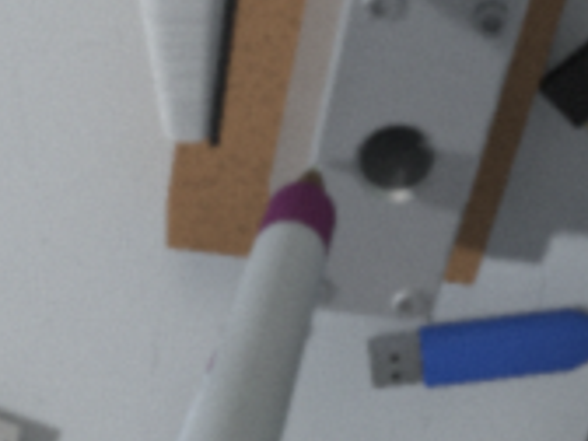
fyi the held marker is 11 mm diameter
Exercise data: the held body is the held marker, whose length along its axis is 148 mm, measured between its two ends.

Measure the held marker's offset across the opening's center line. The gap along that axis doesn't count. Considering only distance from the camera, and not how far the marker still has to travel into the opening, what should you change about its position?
Move it farther from the camera

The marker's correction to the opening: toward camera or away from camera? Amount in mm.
Away from camera, 2.9 mm.

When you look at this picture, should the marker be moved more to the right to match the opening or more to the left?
right

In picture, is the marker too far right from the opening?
No

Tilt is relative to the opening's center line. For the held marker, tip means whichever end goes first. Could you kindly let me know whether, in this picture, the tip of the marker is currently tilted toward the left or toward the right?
The tip is tilted toward the right.

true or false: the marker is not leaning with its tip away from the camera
false
